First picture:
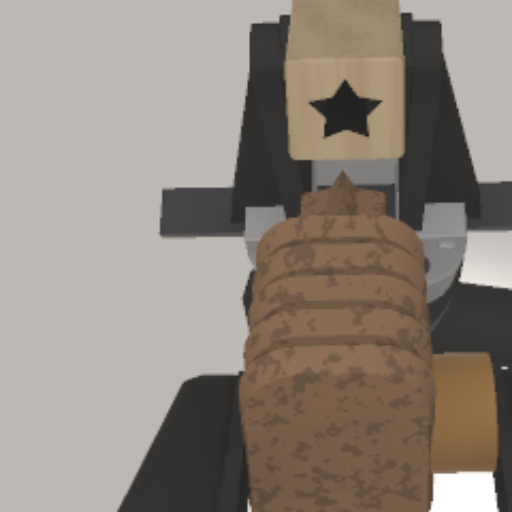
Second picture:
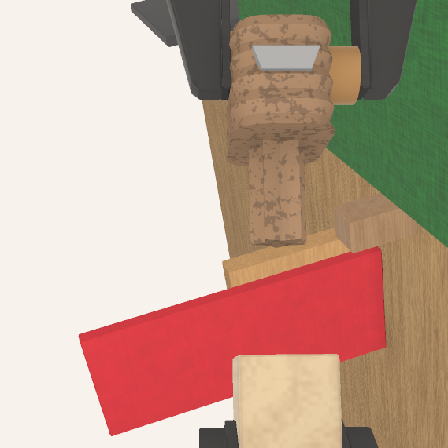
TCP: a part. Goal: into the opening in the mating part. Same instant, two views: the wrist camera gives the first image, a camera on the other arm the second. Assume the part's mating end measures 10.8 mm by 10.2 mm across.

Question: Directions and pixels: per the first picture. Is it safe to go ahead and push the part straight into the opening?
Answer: Yes. It's lined up and straight, so push it straight in.
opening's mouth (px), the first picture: (345, 111)
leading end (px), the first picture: (343, 203)
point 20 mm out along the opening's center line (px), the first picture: (344, 197)
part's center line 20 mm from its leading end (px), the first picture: (341, 317)
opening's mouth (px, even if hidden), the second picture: (282, 355)
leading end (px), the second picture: (279, 243)
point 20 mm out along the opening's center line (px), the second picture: (280, 249)
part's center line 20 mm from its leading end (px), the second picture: (277, 140)
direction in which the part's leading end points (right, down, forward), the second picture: [0.01, 0.99, -0.12]
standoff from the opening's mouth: 2.1 cm
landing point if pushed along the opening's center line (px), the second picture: (282, 355)
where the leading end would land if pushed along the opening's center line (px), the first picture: (345, 111)

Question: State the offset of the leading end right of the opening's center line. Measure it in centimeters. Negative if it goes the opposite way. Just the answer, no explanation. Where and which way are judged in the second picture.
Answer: 0.0

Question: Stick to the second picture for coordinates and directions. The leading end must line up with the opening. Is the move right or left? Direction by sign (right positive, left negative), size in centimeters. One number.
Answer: 0.0
